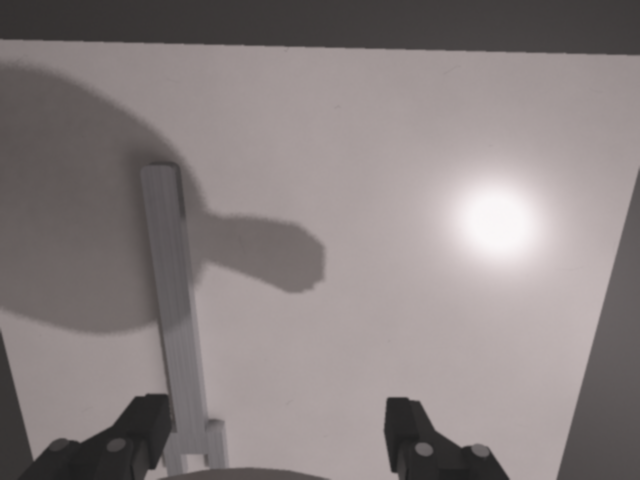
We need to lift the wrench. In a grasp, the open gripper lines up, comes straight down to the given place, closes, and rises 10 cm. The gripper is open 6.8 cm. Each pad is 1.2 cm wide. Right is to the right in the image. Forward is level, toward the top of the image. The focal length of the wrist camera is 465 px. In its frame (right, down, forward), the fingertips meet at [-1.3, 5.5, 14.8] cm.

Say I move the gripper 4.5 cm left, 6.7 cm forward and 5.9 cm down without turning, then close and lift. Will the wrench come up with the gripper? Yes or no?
Yes
